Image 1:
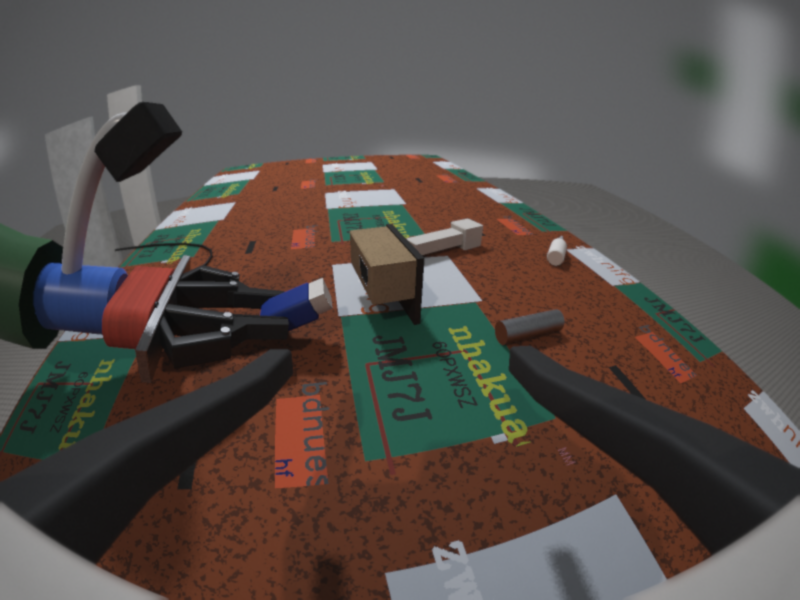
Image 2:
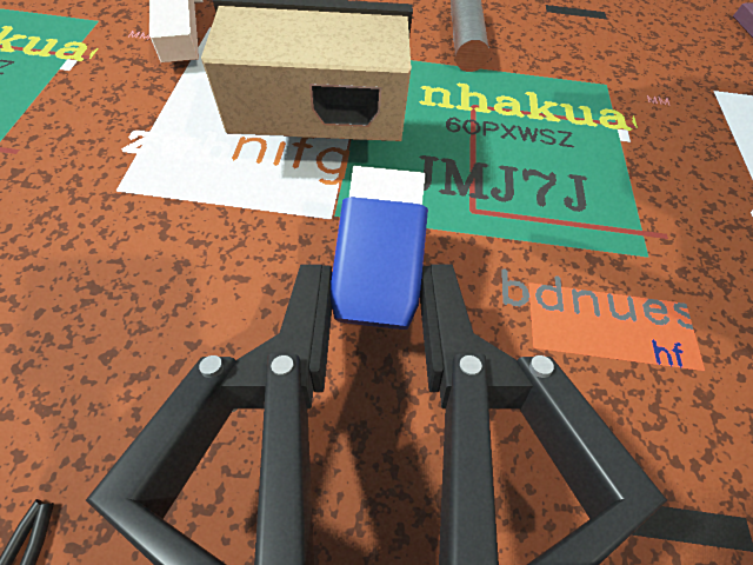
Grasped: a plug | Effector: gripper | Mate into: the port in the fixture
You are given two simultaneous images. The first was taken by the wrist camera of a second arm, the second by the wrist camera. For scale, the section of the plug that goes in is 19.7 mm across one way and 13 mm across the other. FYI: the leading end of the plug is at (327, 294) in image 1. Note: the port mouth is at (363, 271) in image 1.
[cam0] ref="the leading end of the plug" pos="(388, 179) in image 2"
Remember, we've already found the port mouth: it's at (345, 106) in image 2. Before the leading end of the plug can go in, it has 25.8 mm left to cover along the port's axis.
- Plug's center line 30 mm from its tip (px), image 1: (283, 312)
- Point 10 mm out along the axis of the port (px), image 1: (348, 274)
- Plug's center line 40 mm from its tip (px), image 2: (372, 315)
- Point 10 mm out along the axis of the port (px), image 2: (344, 128)
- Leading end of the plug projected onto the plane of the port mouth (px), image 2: (387, 119)
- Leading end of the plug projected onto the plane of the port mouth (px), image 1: (369, 287)
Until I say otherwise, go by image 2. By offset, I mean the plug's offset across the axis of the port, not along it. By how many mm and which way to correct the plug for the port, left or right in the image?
13 mm left
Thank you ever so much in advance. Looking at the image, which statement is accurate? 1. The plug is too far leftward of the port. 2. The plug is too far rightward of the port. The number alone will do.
2
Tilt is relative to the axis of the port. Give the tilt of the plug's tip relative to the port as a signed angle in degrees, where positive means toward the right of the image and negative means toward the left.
+6°
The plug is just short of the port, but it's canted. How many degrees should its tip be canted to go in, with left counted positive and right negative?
+6°
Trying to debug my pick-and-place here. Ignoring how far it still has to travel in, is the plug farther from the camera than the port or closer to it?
Farther
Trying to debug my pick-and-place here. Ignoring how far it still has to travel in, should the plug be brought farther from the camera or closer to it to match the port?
Closer
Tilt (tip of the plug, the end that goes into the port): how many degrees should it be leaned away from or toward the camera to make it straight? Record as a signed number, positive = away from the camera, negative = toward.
19°
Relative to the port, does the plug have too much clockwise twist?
No.
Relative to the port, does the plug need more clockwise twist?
Yes.
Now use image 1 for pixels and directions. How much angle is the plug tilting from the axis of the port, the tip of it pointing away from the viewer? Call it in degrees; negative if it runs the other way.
-15
